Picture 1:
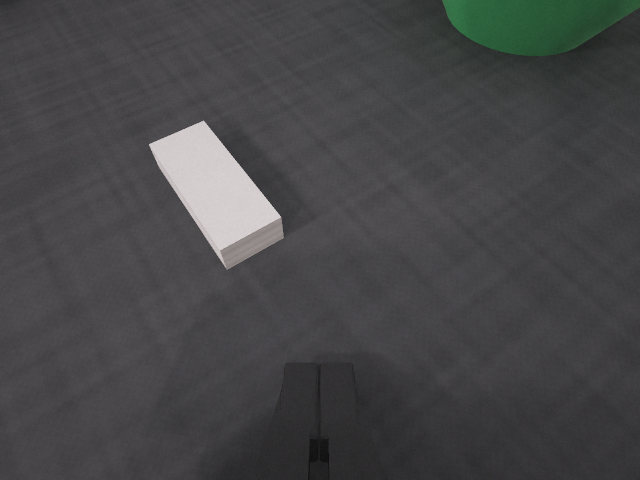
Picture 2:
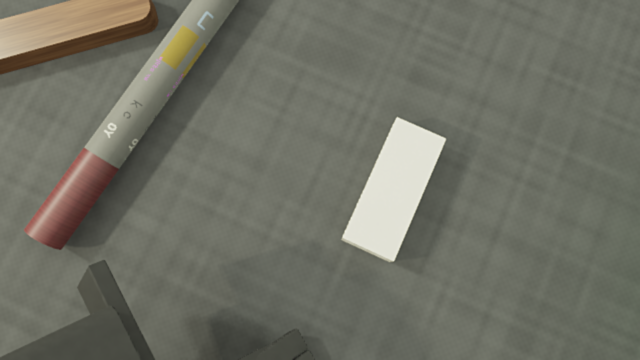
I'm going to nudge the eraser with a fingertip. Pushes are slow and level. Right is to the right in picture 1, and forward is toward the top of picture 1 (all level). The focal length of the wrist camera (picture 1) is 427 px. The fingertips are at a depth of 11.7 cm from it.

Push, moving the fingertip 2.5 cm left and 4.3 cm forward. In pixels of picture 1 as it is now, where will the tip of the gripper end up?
[243, 241]

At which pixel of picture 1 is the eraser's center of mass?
[214, 189]

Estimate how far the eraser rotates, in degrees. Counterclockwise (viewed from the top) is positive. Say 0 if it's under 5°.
0

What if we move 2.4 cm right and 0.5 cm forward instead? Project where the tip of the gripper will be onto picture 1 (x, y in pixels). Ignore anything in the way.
[406, 355]

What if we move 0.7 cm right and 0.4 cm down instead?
[344, 377]

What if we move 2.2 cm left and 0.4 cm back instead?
[238, 388]

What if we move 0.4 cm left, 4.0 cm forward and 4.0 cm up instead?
[304, 163]

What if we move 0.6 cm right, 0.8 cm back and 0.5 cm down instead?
[339, 407]
